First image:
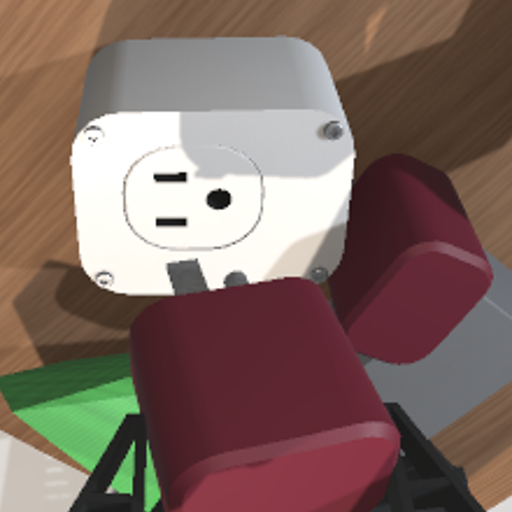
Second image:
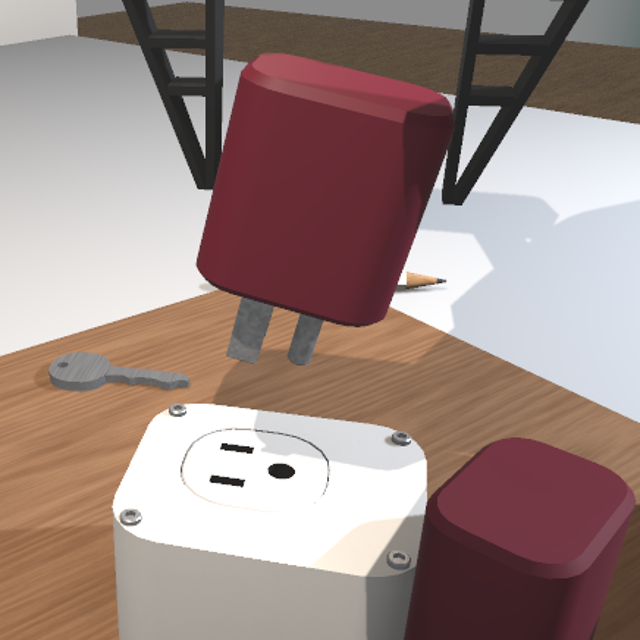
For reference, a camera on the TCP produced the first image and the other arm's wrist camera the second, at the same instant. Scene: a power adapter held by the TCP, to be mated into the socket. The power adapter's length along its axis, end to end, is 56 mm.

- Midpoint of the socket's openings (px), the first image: [193, 200]
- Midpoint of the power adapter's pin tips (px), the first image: [206, 282]
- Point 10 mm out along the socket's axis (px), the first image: [194, 226]
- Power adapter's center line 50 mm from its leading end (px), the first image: [279, 472]
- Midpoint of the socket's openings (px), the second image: [254, 467]
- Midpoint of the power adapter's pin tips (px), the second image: [270, 352]
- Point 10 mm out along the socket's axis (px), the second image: [256, 430]
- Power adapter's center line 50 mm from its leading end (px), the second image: [341, 114]
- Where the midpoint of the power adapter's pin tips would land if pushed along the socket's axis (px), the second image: [264, 468]
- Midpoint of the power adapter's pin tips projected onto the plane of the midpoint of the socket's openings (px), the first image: [202, 199]
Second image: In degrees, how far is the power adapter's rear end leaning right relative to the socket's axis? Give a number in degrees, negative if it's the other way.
11.9
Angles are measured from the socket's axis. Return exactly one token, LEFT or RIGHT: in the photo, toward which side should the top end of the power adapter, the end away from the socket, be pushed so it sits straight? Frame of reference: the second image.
LEFT
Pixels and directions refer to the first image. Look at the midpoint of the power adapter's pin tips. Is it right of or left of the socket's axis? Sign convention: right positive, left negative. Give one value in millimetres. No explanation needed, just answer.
2
